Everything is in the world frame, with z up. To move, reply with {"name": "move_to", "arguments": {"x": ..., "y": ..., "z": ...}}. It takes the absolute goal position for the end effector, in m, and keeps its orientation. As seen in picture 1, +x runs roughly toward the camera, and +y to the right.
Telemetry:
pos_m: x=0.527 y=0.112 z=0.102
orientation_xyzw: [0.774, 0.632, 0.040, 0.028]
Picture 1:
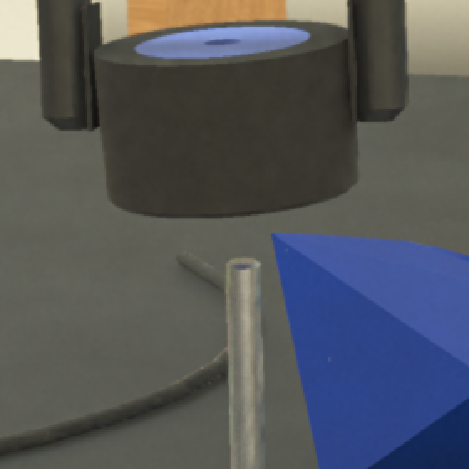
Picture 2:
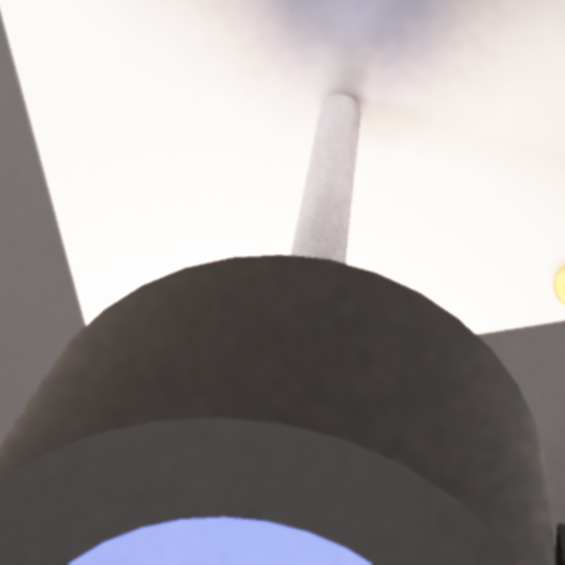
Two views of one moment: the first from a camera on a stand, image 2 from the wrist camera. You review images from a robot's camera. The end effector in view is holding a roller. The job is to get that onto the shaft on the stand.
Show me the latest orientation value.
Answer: [0.774, 0.632, 0.040, 0.028]
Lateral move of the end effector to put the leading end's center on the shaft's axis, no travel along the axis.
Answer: {"name": "move_to", "arguments": {"x": 0.522, "y": 0.113, "z": 0.102}}
